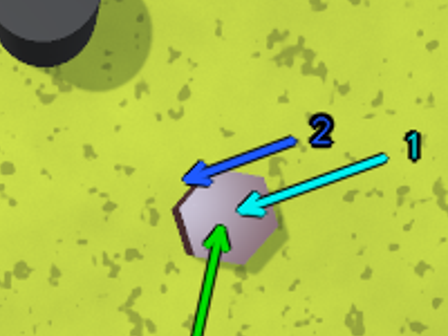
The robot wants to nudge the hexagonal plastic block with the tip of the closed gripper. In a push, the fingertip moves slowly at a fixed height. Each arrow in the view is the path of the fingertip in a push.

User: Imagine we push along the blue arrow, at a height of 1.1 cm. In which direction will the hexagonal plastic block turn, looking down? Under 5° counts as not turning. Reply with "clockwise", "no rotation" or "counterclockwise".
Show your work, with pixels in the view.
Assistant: The push goes from (292, 140) to (188, 179).
In the view, it goes mostly left.
The center of mass is at (223, 217).
The push's line passes above the center of mass.
Pushing left, above the center of mass, turns it counterclockwise.
Answer: counterclockwise
